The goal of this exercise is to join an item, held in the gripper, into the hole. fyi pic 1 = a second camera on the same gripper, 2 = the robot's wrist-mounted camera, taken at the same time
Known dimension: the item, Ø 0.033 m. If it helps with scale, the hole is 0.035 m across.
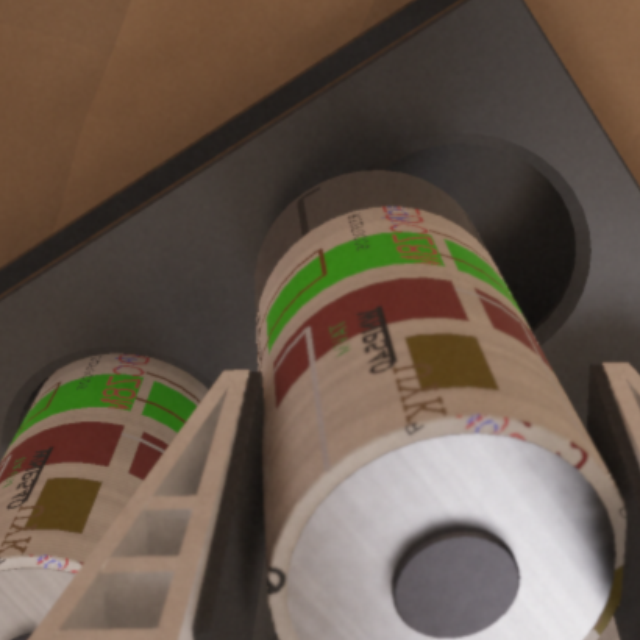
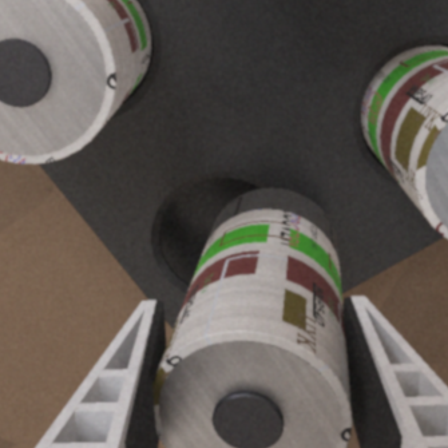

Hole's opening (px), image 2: (223, 240)
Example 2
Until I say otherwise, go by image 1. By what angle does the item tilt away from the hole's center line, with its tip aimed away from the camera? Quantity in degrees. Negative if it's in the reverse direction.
0
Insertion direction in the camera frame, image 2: [0.00, -0.33, 0.94]
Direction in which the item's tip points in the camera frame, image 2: [0.13, -0.34, 0.93]
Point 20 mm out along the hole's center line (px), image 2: (222, 277)
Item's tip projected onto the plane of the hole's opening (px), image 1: (371, 262)
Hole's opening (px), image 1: (458, 258)
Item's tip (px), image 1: (370, 277)
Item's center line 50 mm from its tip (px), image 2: (254, 373)
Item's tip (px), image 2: (273, 246)
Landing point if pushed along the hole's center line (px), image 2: (271, 238)
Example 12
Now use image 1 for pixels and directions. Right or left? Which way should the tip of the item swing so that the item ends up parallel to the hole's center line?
Right
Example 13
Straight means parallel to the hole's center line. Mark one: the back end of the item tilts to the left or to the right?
right
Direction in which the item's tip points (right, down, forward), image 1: [-0.13, -0.32, 0.94]
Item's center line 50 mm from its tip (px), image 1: (432, 499)
